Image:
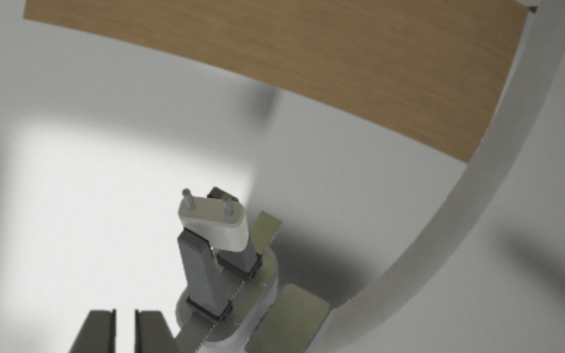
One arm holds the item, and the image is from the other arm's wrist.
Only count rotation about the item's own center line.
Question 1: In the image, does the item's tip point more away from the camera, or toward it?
Toward
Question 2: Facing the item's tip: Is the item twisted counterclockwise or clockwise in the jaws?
Counterclockwise
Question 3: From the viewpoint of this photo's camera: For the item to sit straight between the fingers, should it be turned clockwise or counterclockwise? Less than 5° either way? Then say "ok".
Clockwise
